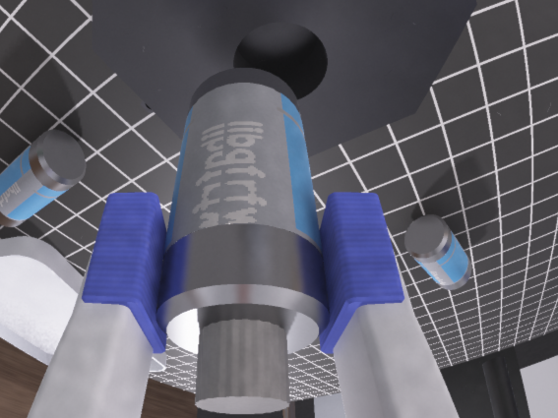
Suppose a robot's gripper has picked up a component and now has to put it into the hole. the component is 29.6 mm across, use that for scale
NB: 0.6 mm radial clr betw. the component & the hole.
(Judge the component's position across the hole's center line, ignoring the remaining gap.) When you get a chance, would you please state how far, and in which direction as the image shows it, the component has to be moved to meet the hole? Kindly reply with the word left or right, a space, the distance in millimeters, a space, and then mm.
right 11.9 mm
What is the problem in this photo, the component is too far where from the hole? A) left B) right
A
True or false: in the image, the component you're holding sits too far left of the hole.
True
